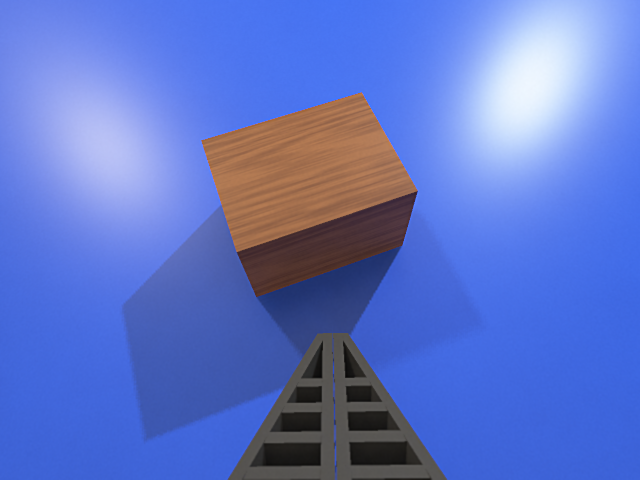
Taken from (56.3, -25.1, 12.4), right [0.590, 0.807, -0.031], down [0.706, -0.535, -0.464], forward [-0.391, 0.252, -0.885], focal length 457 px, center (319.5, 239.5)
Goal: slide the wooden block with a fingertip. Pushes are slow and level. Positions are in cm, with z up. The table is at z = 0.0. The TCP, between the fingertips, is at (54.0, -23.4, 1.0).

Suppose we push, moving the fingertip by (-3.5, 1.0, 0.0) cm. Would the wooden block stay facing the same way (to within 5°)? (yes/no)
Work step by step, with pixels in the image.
The push goes from (333, 351) to (286, 231).
In the image, it goes mostly up.
The center of mass is at (308, 196). Projected to the push's height, it's at (309, 205).
The push's line passes left of the center of mass.
Pushing up, left of the center of mass, turns it clockwise.
Answer: no
